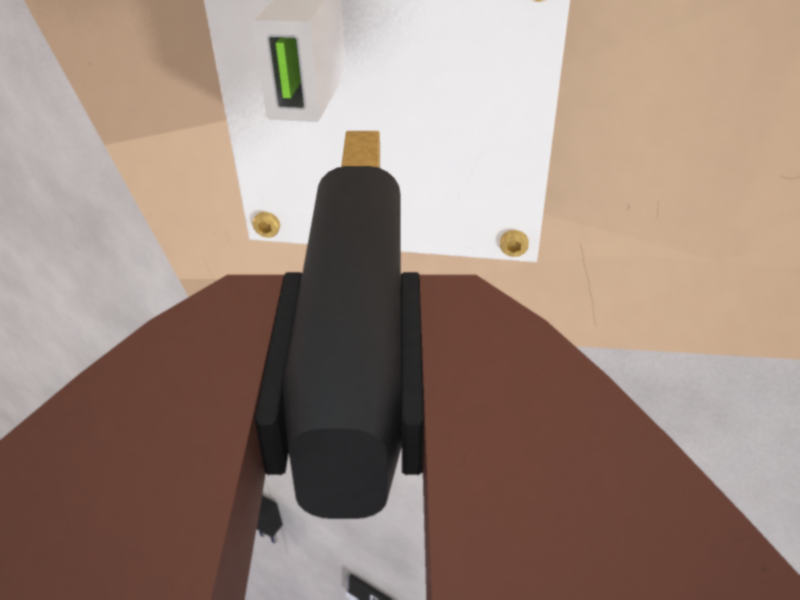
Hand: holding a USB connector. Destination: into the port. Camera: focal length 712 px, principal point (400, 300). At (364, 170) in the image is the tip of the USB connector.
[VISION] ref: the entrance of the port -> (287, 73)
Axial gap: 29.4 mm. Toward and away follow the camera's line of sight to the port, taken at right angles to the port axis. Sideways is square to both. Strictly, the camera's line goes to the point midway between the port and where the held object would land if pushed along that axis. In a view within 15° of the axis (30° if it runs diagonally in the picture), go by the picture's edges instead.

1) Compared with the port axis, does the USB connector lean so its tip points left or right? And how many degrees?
left, 8 deg
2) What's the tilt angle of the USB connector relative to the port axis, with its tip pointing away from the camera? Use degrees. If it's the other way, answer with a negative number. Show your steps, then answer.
Tip at (364, 170)
50 mm back along its center line: (339, 475)
If it were straight, that would be at (242, 474)
The difference has a component of 35.4 px toward the camera
At about 7.54 px/mm, that's 35.4 / 7.54 = 4.7 mm
Its rear end leans asin(4.7 / 50) = 5° that way, so its tip points away from the camera
Final answer: 5
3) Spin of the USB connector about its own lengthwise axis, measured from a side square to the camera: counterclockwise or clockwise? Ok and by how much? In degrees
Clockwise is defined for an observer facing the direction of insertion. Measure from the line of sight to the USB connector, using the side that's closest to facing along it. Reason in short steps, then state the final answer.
Across its tip, its midline runs from (347, 170) to (380, 170)
Square to the camera, that would run from (347, 169) to (380, 172)
So it's rolled about 6° counterclockwise
Final answer: counterclockwise, 6 deg
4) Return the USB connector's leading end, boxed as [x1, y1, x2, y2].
[345, 129, 381, 209]
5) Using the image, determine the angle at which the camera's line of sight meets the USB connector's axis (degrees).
29 deg
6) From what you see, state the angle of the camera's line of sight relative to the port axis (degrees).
28 deg
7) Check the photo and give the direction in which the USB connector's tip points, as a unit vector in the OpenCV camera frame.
[0.00, -0.63, 0.78]
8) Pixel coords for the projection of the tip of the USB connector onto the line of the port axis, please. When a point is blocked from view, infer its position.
(227, 156)
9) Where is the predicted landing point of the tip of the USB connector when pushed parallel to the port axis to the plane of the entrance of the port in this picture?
(399, 83)
